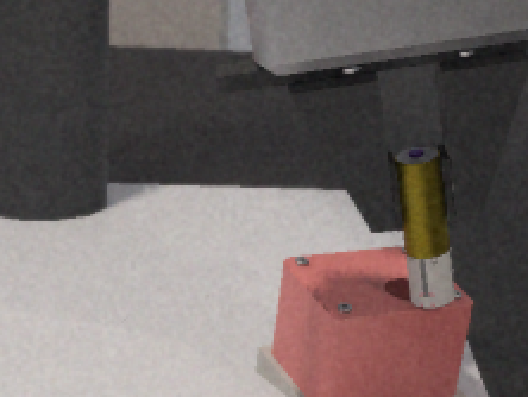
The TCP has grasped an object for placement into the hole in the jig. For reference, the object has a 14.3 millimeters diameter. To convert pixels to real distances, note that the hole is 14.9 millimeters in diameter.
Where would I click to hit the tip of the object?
(433, 298)
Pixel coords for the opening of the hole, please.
(406, 289)
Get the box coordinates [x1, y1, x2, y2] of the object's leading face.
[411, 287, 455, 308]
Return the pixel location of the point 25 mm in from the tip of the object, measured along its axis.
(425, 228)
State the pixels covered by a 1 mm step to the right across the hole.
3.1
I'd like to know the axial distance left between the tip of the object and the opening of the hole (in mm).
1.8 mm
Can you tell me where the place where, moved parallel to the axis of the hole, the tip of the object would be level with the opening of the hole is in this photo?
(432, 303)
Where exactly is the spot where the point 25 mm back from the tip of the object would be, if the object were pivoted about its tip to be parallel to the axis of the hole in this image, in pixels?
(445, 228)
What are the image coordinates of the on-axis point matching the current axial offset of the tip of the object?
(407, 284)
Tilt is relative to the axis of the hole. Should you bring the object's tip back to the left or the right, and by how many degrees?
The left, 15°
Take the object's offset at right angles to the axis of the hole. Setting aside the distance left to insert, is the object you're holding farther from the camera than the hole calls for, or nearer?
Nearer
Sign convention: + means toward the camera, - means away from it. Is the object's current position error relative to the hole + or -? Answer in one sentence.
The error is +.
